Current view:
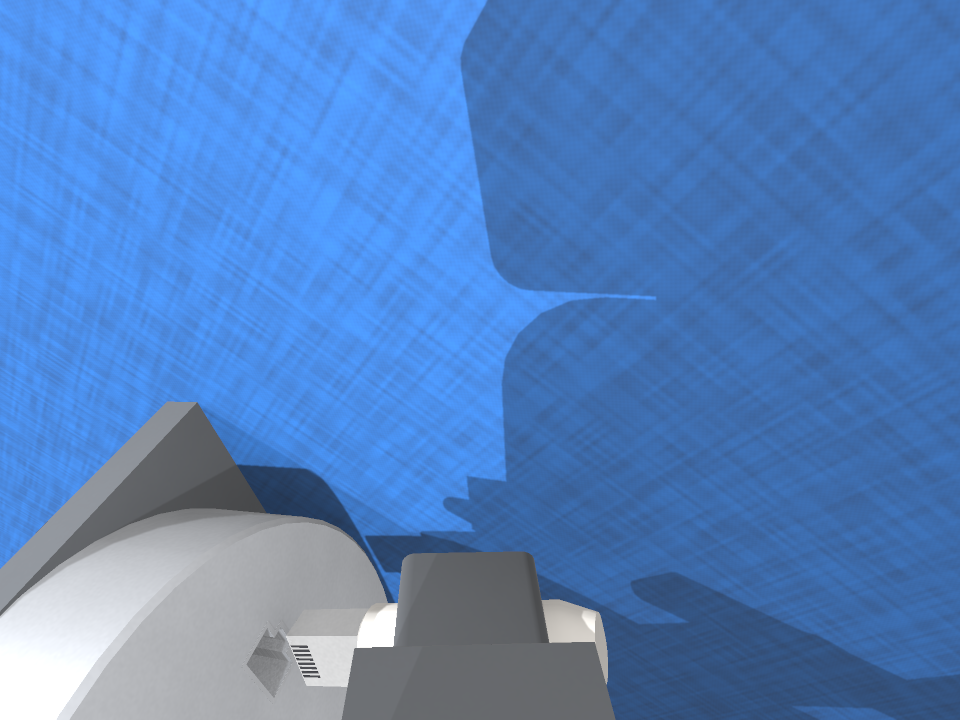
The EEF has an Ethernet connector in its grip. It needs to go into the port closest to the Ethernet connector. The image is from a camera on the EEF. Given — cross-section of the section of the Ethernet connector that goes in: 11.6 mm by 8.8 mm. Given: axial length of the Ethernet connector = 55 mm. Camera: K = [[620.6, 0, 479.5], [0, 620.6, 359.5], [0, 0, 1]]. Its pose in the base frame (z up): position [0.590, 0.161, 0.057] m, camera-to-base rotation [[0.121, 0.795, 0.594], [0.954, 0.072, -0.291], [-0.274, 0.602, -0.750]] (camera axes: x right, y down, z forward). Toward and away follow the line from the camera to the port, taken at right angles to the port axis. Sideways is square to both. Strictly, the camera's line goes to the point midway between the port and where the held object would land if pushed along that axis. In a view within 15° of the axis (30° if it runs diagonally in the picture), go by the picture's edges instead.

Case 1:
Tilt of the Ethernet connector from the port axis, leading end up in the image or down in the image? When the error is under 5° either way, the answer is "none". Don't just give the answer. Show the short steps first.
Leading end at (304, 647)
50 mm back along its center line: (568, 648)
If it were straight, that would be at (569, 695)
The difference has a component of 45.7 px up in the image
At about 6.93 px/mm, that's 45.7 / 6.93 = 6.6 mm
Its rear end leans asin(6.6 / 50) = 8° that way, so its leading end points down in the image
Final answer: down
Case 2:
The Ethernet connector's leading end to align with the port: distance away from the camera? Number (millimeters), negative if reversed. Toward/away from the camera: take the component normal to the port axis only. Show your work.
Leading end at (304, 647), port at (270, 663)
Gap along the axis ≈ 5.2 mm
Pushed straight in, it lands at (281, 643)
Its miss has a component of 4.7 px farther from the camera
Scale that way ≈ 3.15 px/mm
Offset = 4.7 / 3.15 = 1.5 mm
Final answer: -1.5
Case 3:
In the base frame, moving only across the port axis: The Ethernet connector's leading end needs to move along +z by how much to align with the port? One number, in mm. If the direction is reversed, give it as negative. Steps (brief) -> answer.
Move down in the image ≈ 3.6 mm, along [0.40, 0.04, 0.92]
Move farther from the camera ≈ -1.5 mm, along [0.91, 0.10, -0.40]
z: 3.6 × 0.92 + -1.5 × -0.4 = 3.9 mm
Final answer: 3.9
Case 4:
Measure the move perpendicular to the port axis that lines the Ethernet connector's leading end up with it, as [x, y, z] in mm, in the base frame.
[0.1, 0.0, 3.9]
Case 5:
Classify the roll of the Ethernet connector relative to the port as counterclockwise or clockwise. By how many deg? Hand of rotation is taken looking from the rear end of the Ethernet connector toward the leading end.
16° clockwise
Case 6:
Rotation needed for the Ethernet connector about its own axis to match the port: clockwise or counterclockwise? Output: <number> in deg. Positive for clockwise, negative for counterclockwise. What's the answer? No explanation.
-16
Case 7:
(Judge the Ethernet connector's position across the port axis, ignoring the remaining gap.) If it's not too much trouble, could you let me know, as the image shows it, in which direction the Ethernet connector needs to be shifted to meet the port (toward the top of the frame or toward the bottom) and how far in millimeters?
Toward the bottom of the frame, 3.6 mm
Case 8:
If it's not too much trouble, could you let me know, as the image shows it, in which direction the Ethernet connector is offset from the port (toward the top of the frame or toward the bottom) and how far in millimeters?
Toward the top of the frame, 3.6 mm
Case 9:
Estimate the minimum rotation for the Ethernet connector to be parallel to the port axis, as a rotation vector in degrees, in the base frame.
[6, 1, -4]
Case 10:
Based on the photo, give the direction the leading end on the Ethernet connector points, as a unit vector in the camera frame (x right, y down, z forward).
[-0.94, 0.14, 0.31]
